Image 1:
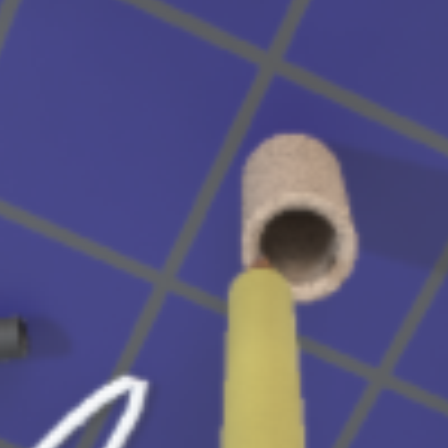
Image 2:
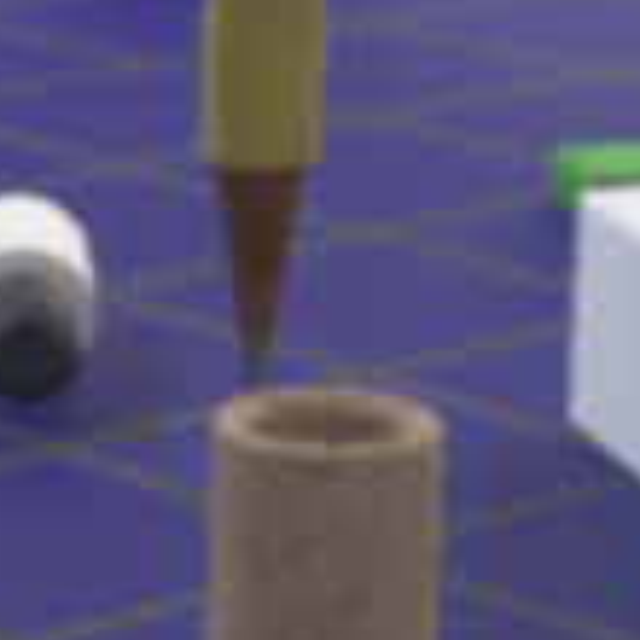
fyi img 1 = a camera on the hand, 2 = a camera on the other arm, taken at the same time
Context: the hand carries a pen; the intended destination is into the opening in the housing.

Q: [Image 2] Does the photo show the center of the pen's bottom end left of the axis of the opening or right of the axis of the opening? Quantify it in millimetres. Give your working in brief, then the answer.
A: Leading end at (254, 391), opening at (327, 419)
Gap along the axis ≈ 1.5 mm
Pushed straight in, it lands at (254, 411)
Its miss has a component of 73.8 px left
Scale that way ≈ 13.91 px/mm
Offset = 73.8 / 13.91 = 5.3 mm
Answer: Left, 5.3 mm

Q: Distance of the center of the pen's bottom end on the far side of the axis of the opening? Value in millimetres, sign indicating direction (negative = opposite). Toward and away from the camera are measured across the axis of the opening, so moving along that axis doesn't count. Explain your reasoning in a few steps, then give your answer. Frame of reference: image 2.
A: Image 2: leading end at (254, 391), opening at (327, 419)
Image 1: leading end at (260, 255), opening at (298, 249)
Let g be the gap along the axis, d the offset away from image 2's camera, and s the offset to the right in image 2
s ≈ -5.3 mm
In image 2 it looks 1.9 mm out along the axis: 0.96 g + 0.28 d = 1.9
In image 1 it looks 0.2 mm out along the axis: 0.32 g - 0.92 d - 0.22 s = 0.2
Solving: g = 1.5 mm, d = 1.6 mm
Answer: 1.6

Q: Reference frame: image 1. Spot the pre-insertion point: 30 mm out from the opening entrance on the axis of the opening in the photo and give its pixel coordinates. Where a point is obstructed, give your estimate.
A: (306, 327)

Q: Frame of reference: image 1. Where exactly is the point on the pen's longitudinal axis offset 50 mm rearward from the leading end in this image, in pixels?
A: (262, 405)

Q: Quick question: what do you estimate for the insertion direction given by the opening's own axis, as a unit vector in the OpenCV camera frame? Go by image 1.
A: [0.02, -0.36, 0.93]

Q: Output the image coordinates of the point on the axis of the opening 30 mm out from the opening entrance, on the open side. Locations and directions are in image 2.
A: (340, 7)

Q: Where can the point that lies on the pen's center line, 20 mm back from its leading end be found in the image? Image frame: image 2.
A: (261, 119)

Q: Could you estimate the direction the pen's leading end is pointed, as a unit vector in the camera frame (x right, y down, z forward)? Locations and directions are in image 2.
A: [0.00, 0.95, 0.32]

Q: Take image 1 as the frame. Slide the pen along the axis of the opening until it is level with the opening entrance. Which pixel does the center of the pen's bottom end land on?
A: (260, 251)
